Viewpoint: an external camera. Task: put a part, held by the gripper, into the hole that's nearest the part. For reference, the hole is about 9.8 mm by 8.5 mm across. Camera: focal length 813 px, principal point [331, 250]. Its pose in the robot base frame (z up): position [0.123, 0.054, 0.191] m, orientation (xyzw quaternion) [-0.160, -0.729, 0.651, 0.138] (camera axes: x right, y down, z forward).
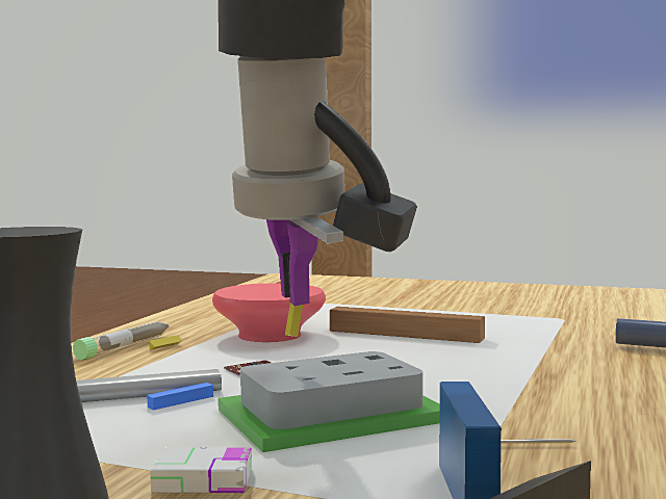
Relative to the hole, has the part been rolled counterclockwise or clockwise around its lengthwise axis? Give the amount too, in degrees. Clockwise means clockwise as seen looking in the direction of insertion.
Can't tell exactly from this view: probably between 23° clockwise and 14° counterclockwise. A closer look or another angle would help.

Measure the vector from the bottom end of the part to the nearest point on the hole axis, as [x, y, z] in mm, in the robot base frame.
[0.0, 0.4, 0.0]

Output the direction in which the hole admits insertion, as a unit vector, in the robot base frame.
[0.00, 0.00, -1.00]

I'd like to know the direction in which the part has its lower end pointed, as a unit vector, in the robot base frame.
[0.26, 0.17, -0.95]

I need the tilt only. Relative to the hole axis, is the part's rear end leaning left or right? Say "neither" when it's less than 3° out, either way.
right

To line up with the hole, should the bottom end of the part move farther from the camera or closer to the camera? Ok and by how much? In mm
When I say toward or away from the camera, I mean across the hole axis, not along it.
Unclear from this view: probably between 7.0 mm closer and 5.0 mm farther. I'd look again from closer, or from another side.

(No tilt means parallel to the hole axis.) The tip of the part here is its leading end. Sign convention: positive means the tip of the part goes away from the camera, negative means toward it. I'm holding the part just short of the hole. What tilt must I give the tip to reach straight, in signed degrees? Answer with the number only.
15

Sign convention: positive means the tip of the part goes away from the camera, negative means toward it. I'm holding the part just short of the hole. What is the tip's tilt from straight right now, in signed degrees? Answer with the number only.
-15

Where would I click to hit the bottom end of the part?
[290, 335]

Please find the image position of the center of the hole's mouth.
[291, 367]

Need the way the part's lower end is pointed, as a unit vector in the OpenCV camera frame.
[-0.16, 0.98, -0.15]

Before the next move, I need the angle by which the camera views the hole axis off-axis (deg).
75

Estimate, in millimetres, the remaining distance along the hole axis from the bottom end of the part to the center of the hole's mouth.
20.7 mm

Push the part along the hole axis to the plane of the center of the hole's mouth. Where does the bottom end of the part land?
[291, 367]
